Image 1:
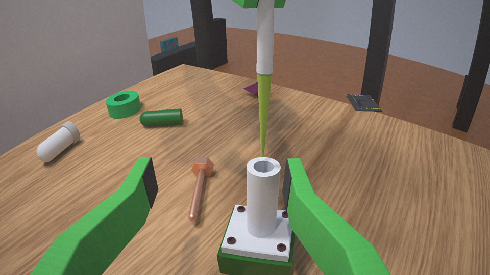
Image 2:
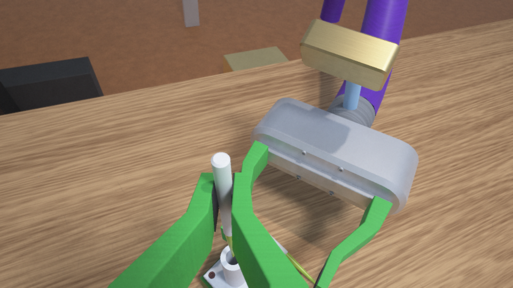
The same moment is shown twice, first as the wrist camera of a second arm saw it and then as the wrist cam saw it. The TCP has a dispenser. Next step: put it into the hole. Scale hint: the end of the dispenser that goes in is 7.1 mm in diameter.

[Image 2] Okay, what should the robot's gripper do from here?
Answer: It's lined up and straight, so push it straight in.
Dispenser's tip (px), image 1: (262, 156)
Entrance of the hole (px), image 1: (263, 166)
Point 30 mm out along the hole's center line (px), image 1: (265, 118)
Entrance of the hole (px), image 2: (233, 257)
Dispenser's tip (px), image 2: (233, 256)
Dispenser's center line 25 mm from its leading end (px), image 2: (231, 243)
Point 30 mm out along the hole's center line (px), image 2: (231, 242)
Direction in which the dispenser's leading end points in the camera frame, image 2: [-0.02, 0.62, 0.78]
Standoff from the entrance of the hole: 6 mm
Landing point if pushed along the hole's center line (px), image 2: (233, 258)
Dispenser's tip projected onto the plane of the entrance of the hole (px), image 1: (262, 165)
